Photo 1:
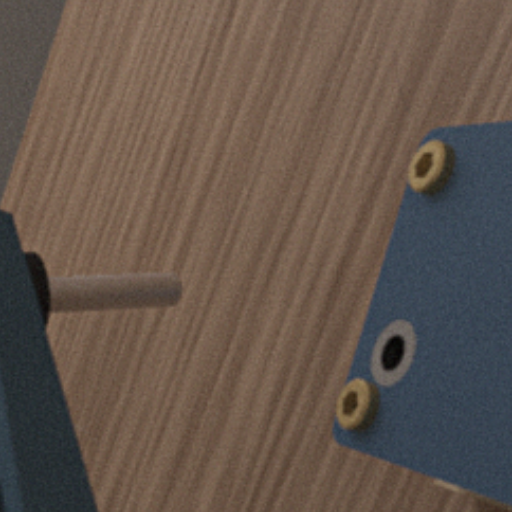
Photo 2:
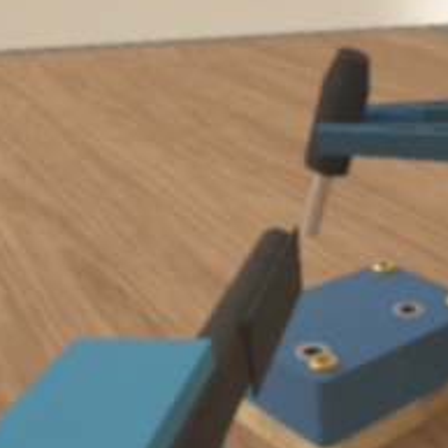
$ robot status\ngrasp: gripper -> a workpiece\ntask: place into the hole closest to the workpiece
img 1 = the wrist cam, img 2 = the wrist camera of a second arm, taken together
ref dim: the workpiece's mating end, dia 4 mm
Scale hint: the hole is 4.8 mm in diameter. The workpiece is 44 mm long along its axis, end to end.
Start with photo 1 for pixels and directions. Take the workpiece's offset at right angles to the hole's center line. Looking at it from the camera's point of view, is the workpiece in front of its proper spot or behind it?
front
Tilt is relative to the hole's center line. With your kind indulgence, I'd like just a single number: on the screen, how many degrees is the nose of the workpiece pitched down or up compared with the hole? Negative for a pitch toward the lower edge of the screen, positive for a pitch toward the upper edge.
+16.7°
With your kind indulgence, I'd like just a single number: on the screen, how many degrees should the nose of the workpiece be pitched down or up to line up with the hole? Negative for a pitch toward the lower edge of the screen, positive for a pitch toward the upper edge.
-16.7°
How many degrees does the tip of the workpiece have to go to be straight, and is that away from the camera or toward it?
5.9°, toward the camera
